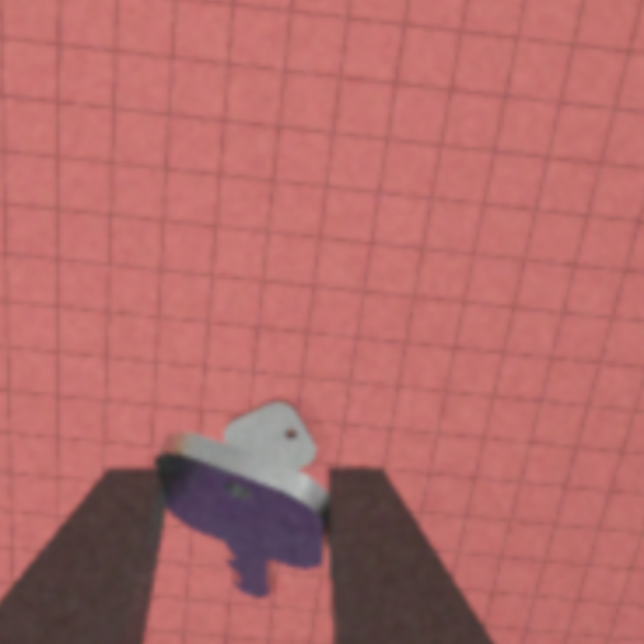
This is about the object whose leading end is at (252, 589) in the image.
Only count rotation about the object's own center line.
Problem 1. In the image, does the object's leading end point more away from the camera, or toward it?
Away
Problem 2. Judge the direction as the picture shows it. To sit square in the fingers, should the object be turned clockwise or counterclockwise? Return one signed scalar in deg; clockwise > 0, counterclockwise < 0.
-22.4
